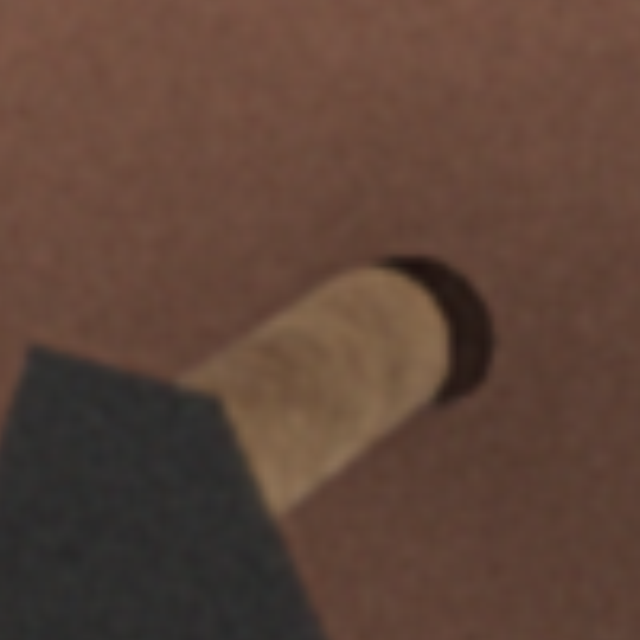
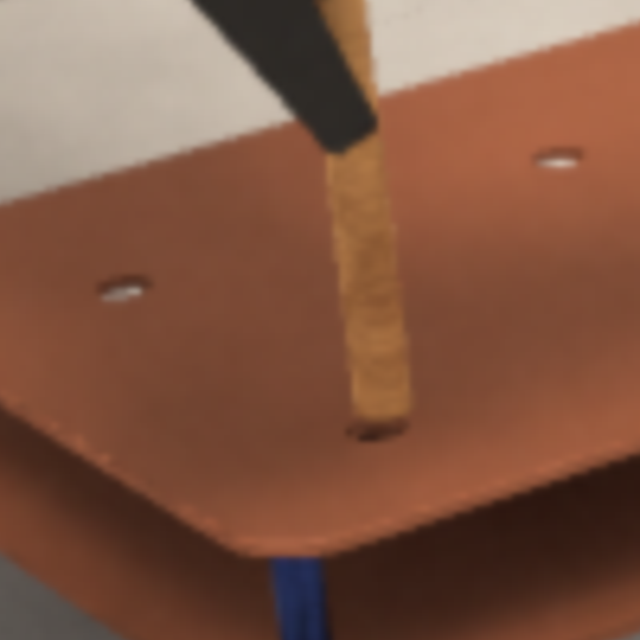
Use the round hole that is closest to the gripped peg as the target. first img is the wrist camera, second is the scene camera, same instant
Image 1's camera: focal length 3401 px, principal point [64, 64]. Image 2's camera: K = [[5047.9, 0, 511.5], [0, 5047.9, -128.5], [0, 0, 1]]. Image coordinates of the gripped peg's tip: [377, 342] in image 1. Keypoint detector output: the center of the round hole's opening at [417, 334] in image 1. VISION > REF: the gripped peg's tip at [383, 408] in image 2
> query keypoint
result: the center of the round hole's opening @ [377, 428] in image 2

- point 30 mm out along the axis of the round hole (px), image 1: [93, 567]
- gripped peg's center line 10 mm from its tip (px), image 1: [281, 409]
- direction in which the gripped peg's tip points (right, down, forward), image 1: [0.43, -0.17, 0.89]
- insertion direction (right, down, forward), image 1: [0.43, -0.17, 0.89]
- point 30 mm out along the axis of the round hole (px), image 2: [344, 142]
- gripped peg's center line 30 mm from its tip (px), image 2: [350, 122]
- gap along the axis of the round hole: 1.9 mm
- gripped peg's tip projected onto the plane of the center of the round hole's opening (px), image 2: [385, 426]
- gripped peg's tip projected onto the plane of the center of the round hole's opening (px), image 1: [394, 330]
